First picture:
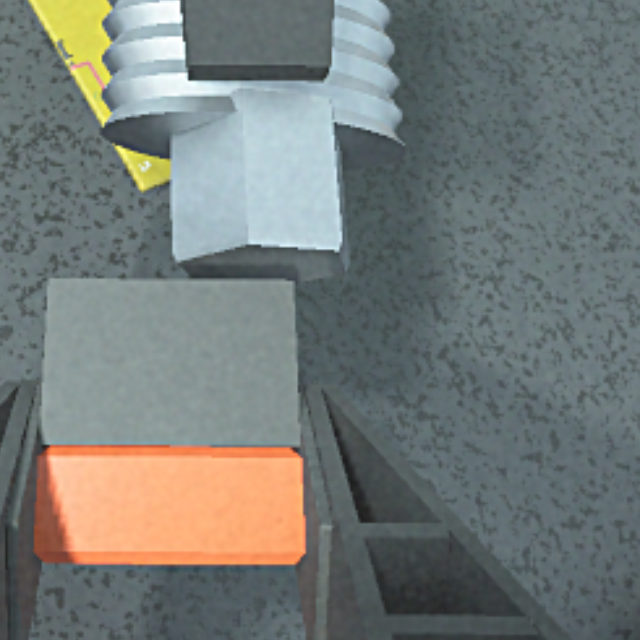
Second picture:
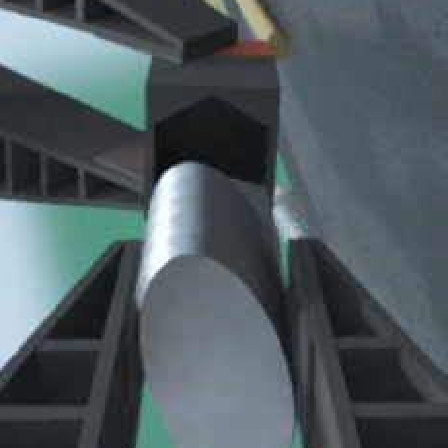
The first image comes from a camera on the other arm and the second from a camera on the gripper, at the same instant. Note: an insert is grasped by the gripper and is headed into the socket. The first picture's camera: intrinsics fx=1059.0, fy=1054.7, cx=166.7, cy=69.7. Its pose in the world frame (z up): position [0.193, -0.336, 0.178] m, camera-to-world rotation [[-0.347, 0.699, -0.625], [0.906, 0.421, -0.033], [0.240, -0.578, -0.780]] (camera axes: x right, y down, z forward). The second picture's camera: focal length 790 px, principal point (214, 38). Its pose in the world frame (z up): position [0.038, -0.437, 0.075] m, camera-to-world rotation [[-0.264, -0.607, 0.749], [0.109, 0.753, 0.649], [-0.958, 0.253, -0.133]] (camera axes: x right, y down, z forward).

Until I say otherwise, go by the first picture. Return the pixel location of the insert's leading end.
(263, 267)
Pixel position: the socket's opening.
(170, 302)
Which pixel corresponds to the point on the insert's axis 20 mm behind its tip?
(256, 118)
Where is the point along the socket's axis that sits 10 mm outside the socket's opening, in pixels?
(170, 222)
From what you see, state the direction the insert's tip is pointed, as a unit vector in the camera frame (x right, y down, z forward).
[0.01, 0.91, -0.42]
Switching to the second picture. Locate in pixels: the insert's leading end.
(217, 226)
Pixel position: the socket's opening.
(210, 155)
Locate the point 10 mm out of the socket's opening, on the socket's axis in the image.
(210, 182)
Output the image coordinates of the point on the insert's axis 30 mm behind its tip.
(218, 333)
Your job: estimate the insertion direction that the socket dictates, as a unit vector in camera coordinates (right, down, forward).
[0.00, -0.30, 0.95]
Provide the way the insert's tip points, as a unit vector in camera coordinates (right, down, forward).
[0.00, -0.29, 0.96]
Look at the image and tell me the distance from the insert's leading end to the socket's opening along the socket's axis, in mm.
4.8 mm
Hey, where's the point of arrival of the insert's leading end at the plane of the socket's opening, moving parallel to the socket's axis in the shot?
(216, 212)
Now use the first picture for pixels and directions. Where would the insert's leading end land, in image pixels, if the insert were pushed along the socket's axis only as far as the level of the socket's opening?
(264, 306)
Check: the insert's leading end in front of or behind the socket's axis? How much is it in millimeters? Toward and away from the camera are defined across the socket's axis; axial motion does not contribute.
Behind, 2.1 mm
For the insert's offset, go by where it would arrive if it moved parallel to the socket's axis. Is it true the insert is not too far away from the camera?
No
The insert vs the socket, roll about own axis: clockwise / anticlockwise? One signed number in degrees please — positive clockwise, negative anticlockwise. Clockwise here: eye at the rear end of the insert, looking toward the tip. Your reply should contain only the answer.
-17
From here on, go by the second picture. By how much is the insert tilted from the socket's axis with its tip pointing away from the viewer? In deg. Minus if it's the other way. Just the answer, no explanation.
1
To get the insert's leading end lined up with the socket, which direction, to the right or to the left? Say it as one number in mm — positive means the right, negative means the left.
-1.1
